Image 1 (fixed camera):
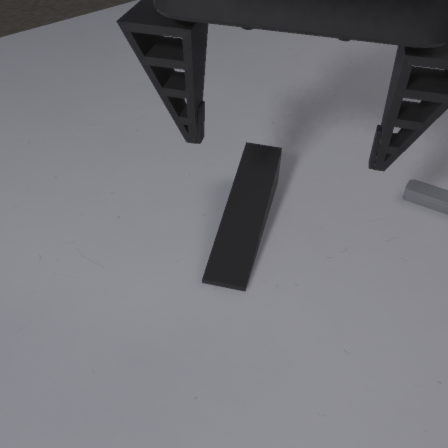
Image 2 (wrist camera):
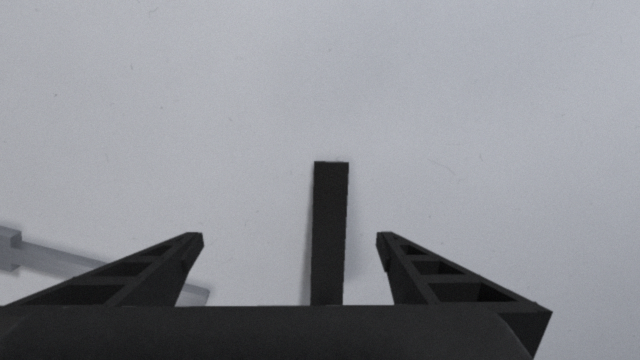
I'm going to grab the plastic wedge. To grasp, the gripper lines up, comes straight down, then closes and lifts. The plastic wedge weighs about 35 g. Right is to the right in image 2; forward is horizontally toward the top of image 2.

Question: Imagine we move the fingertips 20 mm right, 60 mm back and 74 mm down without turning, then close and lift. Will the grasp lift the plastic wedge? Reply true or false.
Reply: true

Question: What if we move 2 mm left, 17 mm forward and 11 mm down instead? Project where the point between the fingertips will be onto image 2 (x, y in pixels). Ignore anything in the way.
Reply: [286, 192]

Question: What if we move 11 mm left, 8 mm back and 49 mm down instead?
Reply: [278, 203]

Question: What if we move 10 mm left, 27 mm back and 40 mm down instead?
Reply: [279, 239]

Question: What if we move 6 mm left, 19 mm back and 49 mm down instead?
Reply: [287, 219]
